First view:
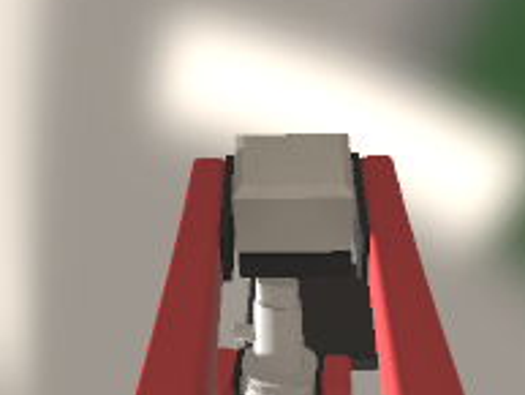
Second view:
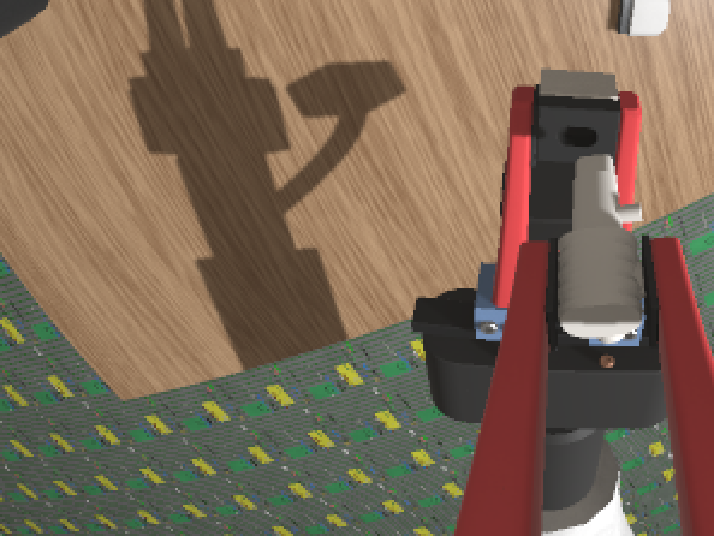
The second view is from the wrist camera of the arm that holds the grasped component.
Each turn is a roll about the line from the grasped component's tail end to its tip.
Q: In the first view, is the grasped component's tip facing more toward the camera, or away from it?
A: toward
